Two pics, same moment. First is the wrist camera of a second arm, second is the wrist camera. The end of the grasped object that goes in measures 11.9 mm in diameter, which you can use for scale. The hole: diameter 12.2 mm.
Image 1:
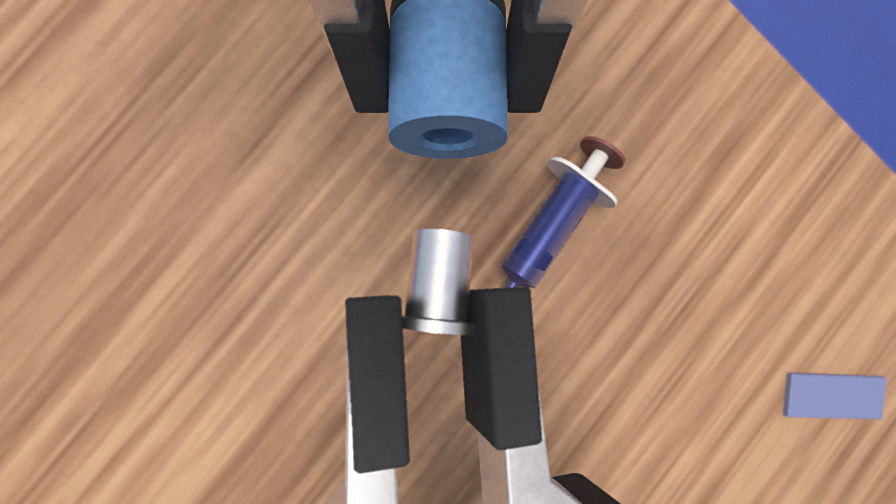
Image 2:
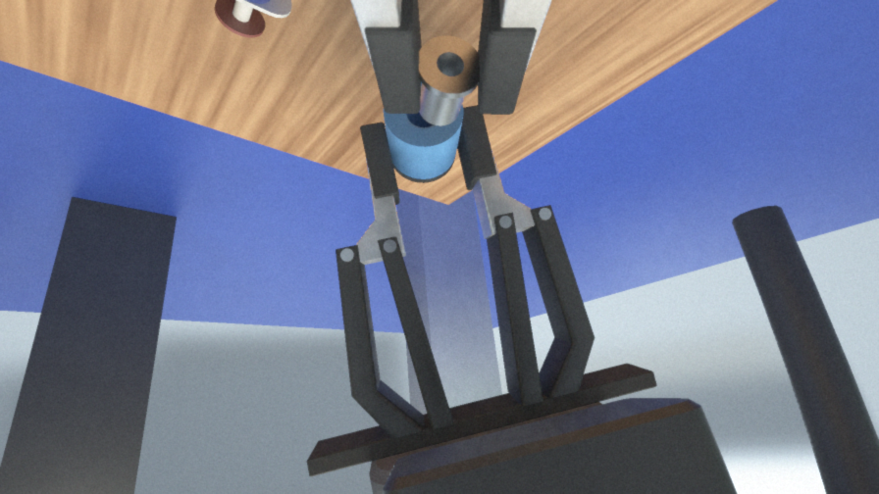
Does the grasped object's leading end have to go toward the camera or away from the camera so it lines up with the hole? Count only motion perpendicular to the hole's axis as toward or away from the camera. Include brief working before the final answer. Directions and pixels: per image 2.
Image 2: tip at x=438, y=106, hole at x=423, y=110
Image 1: tip at x=444, y=235, hole at x=448, y=140
Let g be the gap along the axis, d the offset away from image 2's camera, and s the offset to the right in image 2
s ≈ 4.7 mm
In image 2 it looks 1.1 mm out along the axis: 0.54 g + 0.84 d - 0.02 s = 1.1
In image 1 it looks 18.0 mm out along the axis: 0.94 g + 0.34 d - 0.09 s = 18.0
Solving: g = 24.9 mm, d = -14.6 mm
Answer: away
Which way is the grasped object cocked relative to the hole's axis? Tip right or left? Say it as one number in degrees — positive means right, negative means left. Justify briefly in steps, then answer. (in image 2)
Tip at x=438, y=106
10 mm back along its center line: x=444, y=85
If it were straight, that would be at x=440, y=84
The difference has a component of 4.0 px right
At about 3.85 px/mm, that's 4.0 / 3.85 = 1.0 mm
Its back end leans asin(1.0 / 10) = 6° that way, so its tip points left
Answer: -6
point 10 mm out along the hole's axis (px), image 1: x=448, y=181
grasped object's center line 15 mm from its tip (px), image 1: x=436, y=312
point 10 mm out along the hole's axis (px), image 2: x=423, y=92
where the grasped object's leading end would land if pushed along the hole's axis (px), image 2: x=435, y=148
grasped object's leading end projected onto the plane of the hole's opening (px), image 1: x=444, y=113
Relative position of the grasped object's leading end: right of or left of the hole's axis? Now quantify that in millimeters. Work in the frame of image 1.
left, 0.8 mm
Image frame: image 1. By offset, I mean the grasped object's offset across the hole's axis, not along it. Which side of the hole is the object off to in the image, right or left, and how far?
Left, 0.8 mm
